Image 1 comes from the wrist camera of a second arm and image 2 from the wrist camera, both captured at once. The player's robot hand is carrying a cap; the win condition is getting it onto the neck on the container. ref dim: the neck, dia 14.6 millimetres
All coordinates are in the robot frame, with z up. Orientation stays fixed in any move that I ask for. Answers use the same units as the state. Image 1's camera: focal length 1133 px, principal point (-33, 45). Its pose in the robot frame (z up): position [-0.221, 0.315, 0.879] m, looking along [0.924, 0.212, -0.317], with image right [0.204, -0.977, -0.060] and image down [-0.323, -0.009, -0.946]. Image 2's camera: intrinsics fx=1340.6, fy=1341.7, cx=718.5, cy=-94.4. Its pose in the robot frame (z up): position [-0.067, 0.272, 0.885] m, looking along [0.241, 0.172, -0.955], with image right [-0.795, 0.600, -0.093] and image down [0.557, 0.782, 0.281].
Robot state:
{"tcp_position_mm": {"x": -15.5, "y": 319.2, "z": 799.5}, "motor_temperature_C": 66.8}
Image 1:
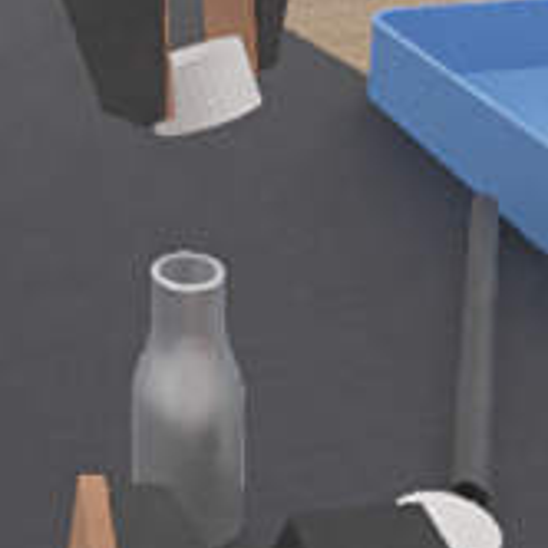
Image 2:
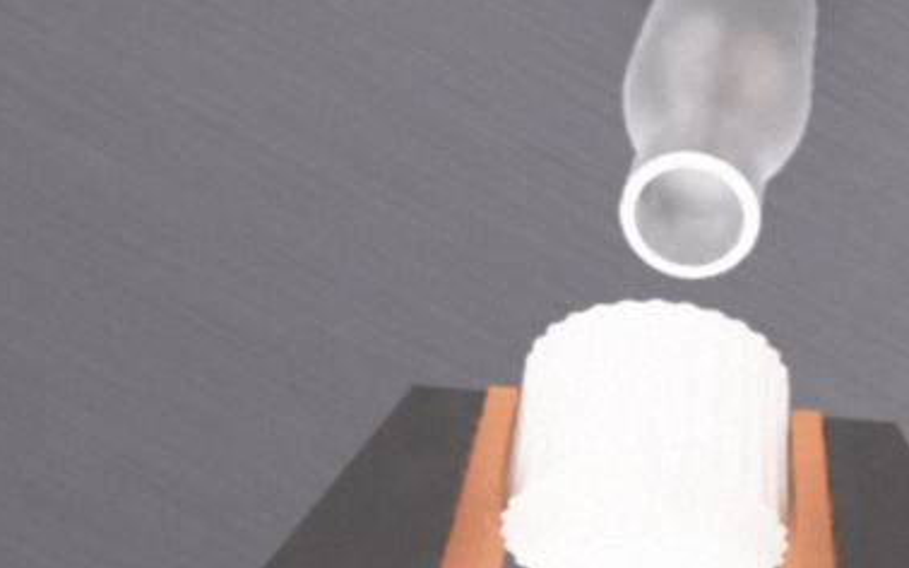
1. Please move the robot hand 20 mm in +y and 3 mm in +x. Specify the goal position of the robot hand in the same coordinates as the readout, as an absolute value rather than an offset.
{"x": -12.5, "y": 339.2, "z": 799.5}
